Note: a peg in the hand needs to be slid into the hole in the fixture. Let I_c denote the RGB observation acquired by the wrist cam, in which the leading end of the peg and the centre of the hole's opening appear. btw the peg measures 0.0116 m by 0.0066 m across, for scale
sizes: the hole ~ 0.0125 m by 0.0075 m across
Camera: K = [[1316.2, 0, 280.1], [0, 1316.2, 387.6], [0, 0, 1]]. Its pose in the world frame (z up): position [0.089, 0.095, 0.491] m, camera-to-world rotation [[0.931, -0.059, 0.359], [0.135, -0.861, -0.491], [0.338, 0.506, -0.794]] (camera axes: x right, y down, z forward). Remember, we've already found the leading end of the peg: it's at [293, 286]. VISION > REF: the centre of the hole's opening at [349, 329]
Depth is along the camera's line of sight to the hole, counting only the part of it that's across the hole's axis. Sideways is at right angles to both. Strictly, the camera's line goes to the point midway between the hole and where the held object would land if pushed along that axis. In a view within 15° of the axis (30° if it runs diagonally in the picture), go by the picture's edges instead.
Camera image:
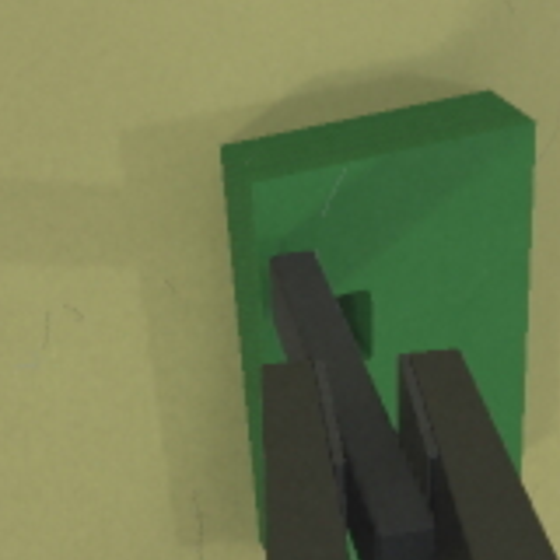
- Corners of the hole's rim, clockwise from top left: [324, 299], [371, 287], [373, 358], [328, 370]
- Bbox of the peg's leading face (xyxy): [273, 252, 312, 320]
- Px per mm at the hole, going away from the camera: 5.3
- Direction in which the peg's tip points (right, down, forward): [-0.18, -0.53, 0.83]
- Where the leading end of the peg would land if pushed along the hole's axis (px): [288, 280]

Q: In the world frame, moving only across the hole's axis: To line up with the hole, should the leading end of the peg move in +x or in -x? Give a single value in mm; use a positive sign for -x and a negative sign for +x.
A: -11

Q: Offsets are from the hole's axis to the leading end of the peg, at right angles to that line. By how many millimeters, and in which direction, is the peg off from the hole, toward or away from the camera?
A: 14 mm toward the camera

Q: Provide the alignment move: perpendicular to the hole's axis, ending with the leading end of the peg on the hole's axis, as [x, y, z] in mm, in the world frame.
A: [11.2, -8.6, 0.0]

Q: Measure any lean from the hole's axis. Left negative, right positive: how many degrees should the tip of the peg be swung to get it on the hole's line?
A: -7.9°

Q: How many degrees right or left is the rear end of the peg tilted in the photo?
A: 7.9° left.

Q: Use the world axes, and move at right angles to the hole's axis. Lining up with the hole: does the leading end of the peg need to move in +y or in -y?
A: -y

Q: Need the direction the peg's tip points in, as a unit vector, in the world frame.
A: [0.16, 0.03, -0.99]
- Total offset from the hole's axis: 14 mm
